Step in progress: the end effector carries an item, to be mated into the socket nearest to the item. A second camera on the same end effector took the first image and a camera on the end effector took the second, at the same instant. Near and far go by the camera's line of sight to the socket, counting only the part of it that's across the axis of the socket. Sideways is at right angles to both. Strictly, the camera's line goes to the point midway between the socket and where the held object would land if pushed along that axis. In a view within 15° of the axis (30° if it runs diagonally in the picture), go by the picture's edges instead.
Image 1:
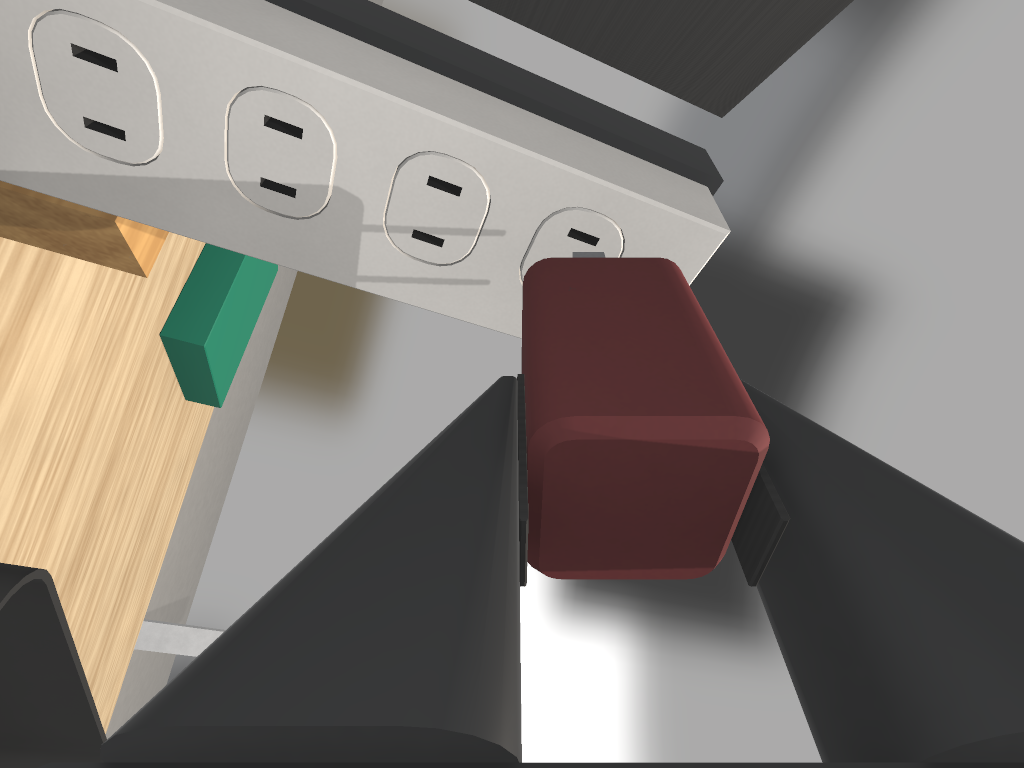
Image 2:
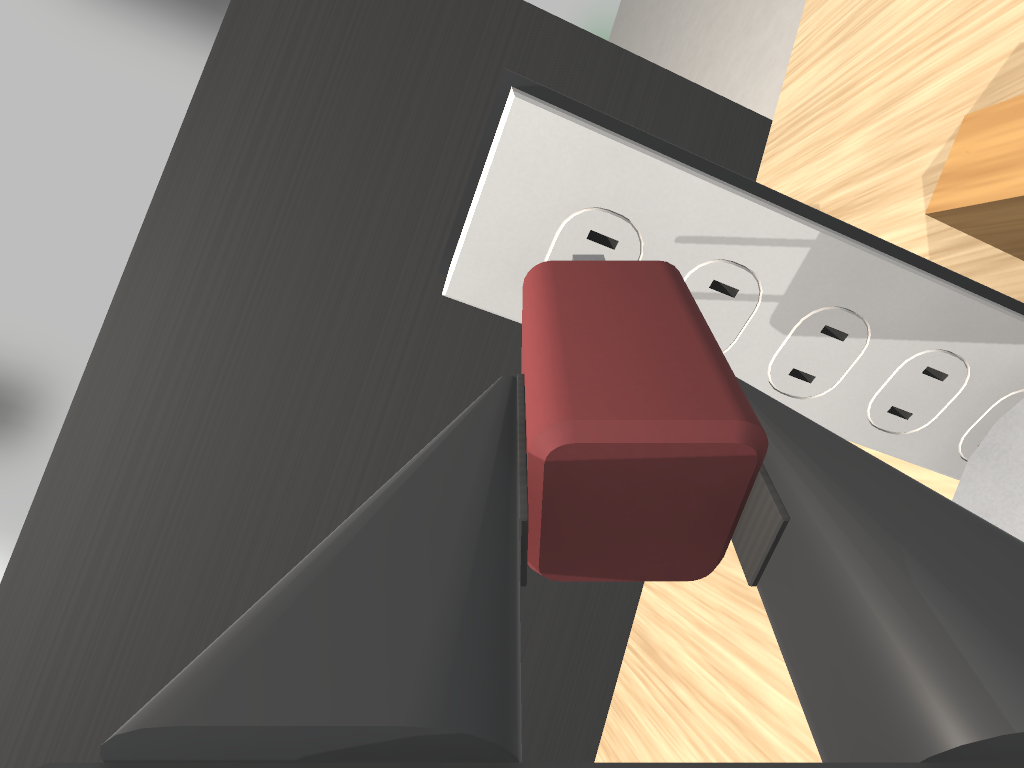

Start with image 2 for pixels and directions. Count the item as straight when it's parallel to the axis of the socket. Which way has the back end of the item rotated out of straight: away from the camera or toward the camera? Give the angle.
Away from the camera, 7°

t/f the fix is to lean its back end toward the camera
true
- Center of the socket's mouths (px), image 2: (590, 266)
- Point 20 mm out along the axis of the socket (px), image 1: (577, 317)

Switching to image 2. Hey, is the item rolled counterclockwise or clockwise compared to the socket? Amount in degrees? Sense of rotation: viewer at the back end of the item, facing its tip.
Counterclockwise, 21°

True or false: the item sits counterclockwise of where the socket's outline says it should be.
True.
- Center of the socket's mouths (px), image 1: (570, 260)

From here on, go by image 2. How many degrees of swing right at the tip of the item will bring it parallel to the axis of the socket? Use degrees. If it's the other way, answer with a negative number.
-3

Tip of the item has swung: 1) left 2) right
2
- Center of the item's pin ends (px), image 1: (585, 283)
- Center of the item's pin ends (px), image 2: (585, 285)

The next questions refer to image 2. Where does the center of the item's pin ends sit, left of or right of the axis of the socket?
Left

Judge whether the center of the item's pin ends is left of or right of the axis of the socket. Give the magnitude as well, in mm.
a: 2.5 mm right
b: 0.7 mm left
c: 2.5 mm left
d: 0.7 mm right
c
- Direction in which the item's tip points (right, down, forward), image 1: [0.00, -0.62, 0.79]
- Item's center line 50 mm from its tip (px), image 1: (623, 454)
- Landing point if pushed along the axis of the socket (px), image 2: (579, 270)
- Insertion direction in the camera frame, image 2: [-0.01, -0.51, 0.86]
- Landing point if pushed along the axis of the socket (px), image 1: (581, 257)
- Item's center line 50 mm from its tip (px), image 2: (623, 456)
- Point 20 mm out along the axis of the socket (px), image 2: (603, 299)
